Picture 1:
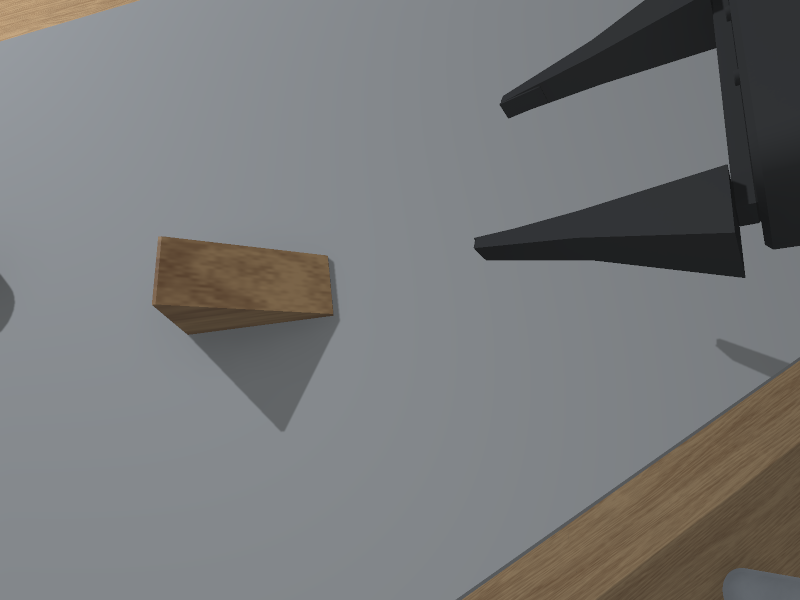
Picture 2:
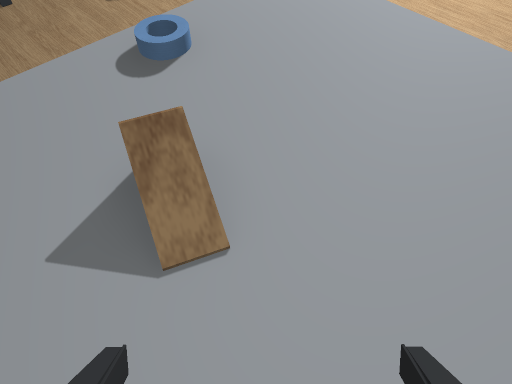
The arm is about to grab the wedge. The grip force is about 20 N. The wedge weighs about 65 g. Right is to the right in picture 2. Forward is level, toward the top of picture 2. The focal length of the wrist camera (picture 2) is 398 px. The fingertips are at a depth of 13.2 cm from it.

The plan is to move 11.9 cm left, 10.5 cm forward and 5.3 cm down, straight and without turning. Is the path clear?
Yes

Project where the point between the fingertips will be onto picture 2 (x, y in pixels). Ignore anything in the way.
[63, 204]

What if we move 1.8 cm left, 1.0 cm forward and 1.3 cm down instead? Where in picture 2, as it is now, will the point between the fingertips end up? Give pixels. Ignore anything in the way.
[214, 341]

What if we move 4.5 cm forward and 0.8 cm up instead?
[261, 231]

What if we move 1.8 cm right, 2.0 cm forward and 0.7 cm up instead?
[313, 291]

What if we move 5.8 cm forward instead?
[261, 214]

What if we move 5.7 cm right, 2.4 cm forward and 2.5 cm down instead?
[400, 315]

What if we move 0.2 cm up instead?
[263, 357]

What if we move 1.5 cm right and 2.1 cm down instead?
[303, 375]
